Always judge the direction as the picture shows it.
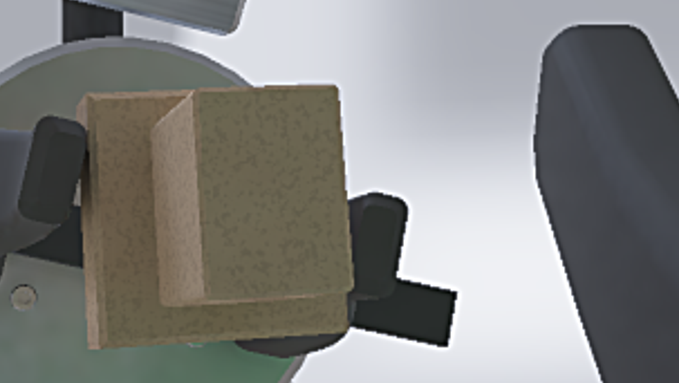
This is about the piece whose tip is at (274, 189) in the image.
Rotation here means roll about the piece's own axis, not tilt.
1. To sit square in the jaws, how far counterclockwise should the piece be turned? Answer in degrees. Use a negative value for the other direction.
-16
